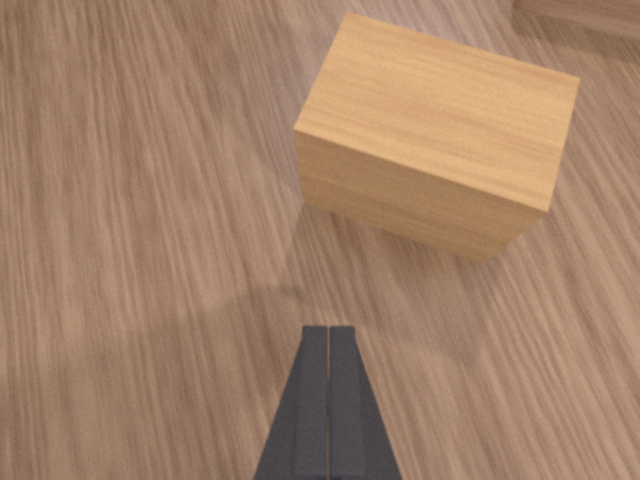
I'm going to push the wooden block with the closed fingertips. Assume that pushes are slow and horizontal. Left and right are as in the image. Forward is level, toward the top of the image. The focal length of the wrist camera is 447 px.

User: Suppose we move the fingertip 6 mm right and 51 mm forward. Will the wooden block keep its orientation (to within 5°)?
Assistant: No
